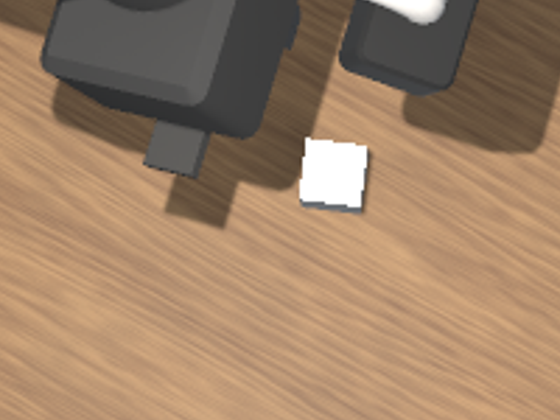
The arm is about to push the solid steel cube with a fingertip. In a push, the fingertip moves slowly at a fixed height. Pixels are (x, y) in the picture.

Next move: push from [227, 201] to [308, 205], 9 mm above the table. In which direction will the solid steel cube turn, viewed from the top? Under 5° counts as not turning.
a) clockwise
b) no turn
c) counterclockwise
c
